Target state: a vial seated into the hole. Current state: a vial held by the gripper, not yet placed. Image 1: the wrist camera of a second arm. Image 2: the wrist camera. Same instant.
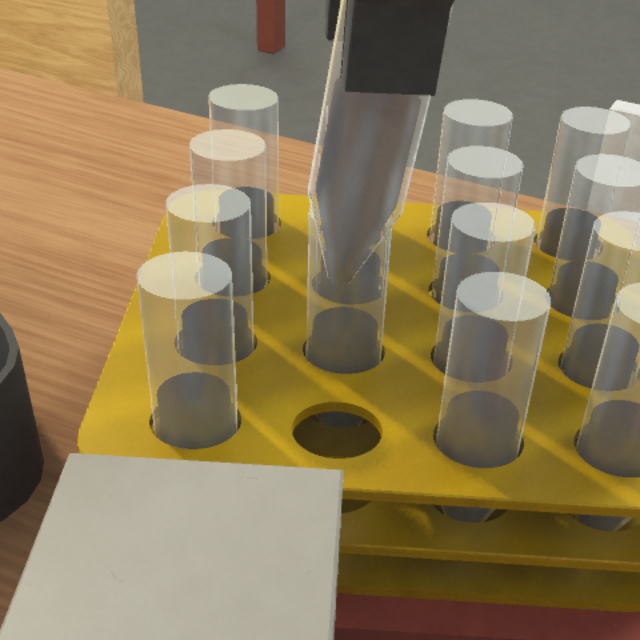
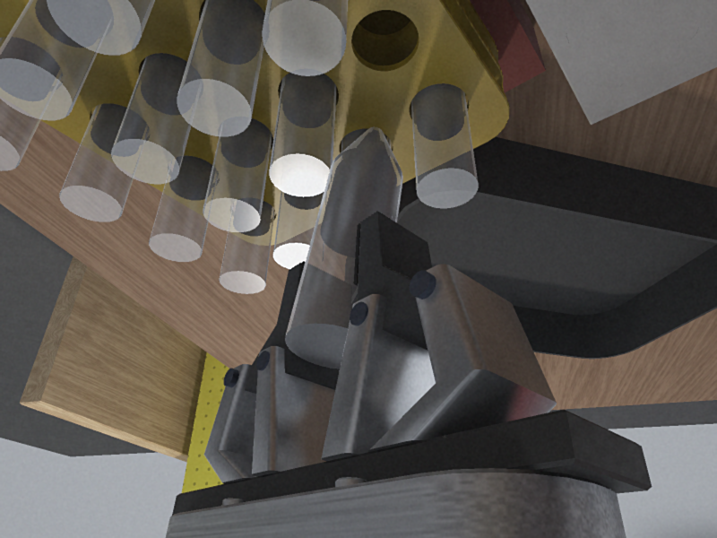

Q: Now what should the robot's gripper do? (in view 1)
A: Swing the vial's rear end 9° to the left and 3° toward the viewer, pivoting on its tip. Move the vial 1 mm to the right and 5 mm toward the viewer. Then slide it straight in.
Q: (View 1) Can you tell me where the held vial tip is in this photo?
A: [338, 278]
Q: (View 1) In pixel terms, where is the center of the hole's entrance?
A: [337, 429]
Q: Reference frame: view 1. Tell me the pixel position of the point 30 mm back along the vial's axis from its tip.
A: [367, 140]
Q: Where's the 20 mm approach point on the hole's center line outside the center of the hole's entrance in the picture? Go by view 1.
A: [340, 359]
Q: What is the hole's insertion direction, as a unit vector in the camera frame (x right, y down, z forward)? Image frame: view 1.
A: [-0.05, 0.73, 0.69]
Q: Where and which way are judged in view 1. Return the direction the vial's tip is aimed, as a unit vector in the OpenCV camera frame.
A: [-0.20, 0.75, 0.64]
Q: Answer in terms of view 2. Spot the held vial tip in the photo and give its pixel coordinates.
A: [374, 134]
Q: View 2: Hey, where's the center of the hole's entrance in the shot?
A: [385, 42]
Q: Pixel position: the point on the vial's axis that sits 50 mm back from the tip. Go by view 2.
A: [347, 271]
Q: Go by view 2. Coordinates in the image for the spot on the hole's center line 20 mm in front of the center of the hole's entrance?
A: [386, 83]
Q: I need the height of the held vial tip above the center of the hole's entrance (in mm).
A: 37 mm
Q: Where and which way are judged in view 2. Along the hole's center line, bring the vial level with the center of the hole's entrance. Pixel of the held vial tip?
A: [374, 54]
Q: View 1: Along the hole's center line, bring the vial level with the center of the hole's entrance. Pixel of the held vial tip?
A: [332, 415]
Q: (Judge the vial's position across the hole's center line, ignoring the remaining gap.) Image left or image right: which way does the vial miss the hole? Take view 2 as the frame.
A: Image left
